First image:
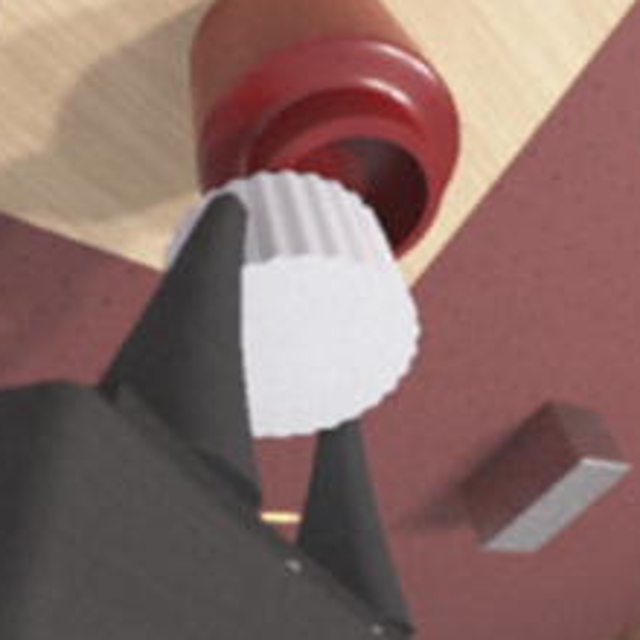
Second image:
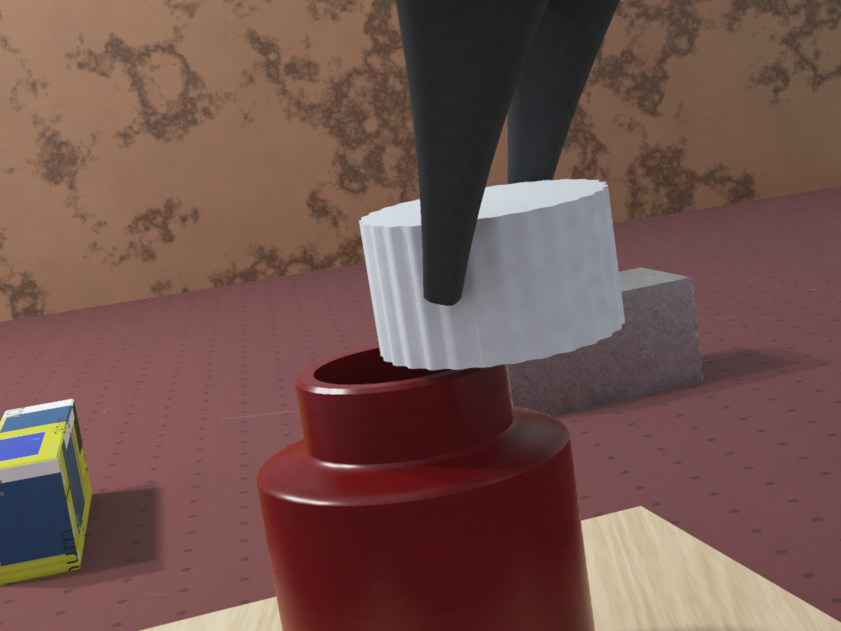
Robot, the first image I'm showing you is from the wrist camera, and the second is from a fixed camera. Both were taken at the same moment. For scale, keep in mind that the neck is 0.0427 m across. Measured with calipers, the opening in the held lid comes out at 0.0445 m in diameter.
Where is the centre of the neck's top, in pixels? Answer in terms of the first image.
x=351, y=206
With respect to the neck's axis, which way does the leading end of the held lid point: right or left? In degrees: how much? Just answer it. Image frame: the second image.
0°
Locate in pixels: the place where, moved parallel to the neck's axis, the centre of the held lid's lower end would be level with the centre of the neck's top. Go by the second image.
x=503, y=348
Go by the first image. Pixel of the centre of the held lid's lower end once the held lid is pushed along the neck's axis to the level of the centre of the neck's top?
x=272, y=260
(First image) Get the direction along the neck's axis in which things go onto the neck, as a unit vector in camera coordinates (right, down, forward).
[-0.25, -0.57, 0.78]
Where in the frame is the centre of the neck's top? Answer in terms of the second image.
x=398, y=361
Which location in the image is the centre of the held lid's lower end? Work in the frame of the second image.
x=501, y=335
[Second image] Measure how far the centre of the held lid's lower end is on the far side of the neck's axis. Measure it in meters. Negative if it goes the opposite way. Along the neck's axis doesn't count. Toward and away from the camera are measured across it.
-0.0023
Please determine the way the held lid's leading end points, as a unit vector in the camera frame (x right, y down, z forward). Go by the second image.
[0.15, 0.97, 0.20]
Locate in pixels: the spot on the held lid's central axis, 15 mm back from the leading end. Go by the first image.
x=285, y=313
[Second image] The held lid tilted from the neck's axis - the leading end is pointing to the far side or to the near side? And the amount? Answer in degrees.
1° to the far side
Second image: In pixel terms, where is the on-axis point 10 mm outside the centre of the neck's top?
x=391, y=313
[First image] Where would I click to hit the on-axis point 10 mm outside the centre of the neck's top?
x=362, y=234
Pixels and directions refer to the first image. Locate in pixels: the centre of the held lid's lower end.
x=274, y=268
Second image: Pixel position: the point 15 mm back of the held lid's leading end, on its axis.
x=491, y=262
